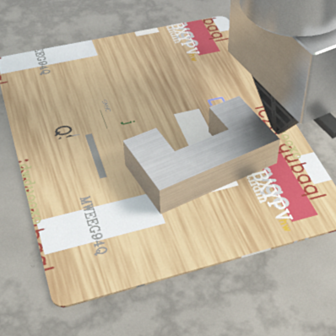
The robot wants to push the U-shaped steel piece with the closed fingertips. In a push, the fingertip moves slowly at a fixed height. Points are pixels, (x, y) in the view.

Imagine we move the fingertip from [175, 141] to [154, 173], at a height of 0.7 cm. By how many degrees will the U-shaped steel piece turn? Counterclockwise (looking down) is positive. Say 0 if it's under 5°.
17
